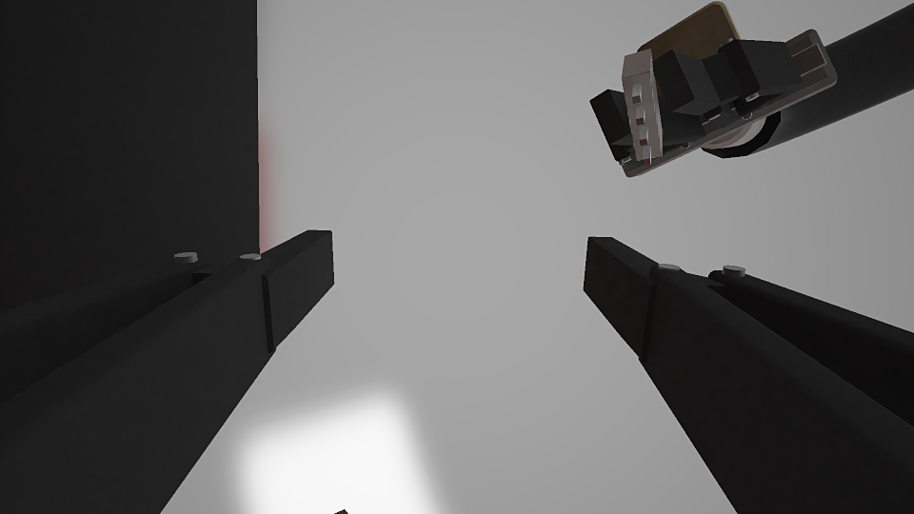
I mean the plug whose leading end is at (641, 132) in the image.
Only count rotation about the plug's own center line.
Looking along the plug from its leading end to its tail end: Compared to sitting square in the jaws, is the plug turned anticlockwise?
No
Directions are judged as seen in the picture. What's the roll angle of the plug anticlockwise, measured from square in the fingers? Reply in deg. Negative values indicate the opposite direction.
-20.1
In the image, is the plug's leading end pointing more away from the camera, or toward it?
Toward
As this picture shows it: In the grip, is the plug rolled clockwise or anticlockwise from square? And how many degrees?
Clockwise, 20.1°
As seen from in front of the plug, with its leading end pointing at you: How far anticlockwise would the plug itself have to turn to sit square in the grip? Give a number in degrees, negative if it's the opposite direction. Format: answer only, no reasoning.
+20.1
